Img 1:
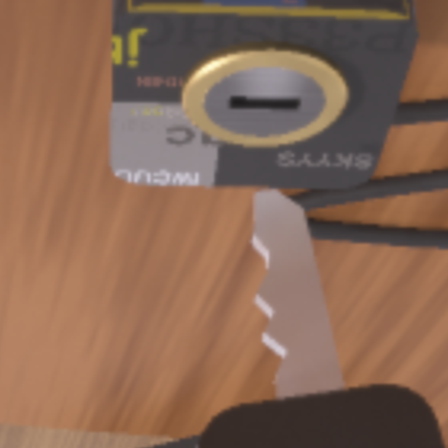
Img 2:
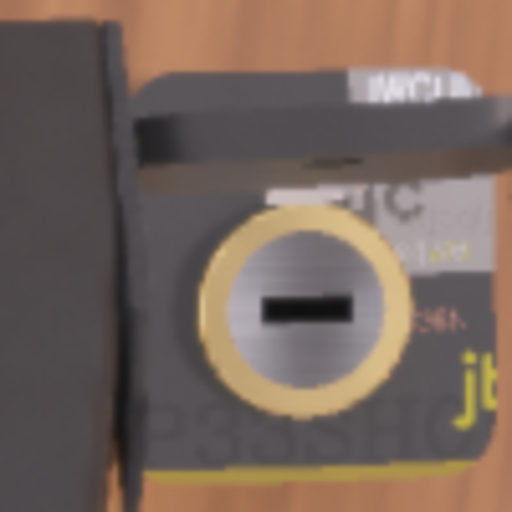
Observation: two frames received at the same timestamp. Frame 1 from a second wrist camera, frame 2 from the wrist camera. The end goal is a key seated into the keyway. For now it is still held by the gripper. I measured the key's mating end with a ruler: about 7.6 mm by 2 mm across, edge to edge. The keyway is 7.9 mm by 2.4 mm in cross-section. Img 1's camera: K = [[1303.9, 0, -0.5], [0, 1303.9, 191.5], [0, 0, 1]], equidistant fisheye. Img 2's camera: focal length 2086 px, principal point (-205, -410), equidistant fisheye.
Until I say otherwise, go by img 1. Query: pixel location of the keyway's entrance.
(264, 103)

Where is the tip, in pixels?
(264, 195)

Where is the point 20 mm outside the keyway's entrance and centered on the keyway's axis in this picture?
(271, 264)

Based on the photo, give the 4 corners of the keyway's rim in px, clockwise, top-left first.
(230, 95), (301, 98), (298, 110), (228, 108)

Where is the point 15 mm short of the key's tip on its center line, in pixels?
(290, 312)

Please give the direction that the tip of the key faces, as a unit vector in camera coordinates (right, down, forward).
[-0.09, -0.85, 0.52]

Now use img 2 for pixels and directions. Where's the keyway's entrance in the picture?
(307, 309)

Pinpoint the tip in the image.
(311, 191)

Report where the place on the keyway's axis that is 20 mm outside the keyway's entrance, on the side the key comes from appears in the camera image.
(356, 301)

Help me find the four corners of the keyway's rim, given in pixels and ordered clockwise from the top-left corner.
(261, 296), (352, 294), (353, 322), (261, 324)

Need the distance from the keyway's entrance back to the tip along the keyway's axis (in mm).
6

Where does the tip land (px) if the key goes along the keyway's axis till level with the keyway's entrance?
(298, 198)

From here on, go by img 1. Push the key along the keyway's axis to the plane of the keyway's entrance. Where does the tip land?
(262, 149)

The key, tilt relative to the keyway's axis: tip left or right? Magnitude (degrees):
9° left

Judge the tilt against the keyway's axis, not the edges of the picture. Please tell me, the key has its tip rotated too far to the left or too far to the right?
Too far to the left.

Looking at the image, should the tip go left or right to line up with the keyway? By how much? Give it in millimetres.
1 mm right

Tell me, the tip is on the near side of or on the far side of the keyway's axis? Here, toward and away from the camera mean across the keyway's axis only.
Far side

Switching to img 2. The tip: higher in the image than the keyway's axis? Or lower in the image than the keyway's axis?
Higher

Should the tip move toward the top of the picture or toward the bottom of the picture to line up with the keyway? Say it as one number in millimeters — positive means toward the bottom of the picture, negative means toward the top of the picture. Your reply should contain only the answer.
+10
